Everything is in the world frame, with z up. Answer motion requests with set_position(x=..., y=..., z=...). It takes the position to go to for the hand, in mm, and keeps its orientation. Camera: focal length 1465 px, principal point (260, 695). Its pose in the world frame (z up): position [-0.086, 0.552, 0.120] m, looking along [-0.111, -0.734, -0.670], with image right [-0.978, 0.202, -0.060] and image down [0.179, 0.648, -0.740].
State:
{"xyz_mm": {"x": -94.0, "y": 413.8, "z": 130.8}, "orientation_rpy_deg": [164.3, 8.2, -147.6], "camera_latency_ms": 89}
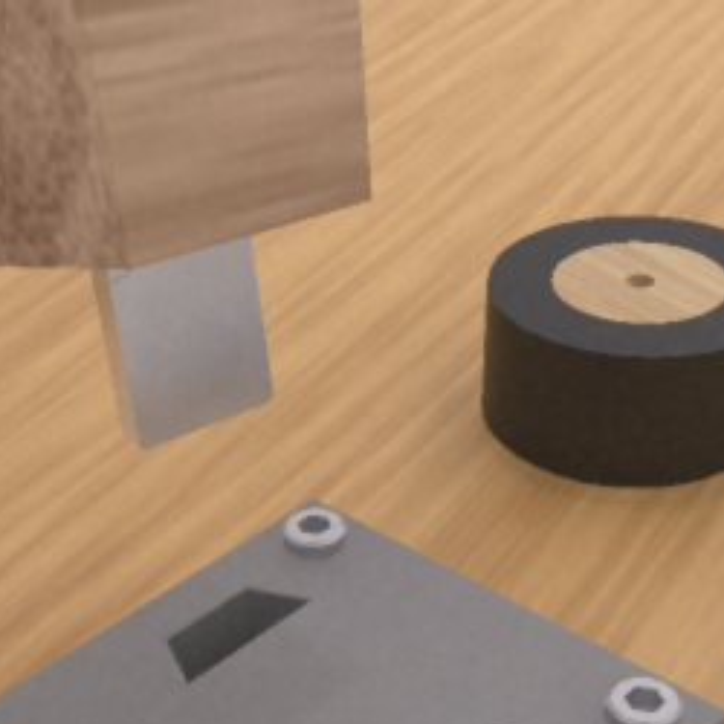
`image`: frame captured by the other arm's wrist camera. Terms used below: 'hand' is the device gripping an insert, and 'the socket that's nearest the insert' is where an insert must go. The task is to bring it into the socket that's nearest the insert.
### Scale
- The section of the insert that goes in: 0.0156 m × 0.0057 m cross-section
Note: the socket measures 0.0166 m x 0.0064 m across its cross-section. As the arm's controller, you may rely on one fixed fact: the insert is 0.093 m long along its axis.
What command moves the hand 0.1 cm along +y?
set_position(x=-94.0, y=414.8, z=130.8)
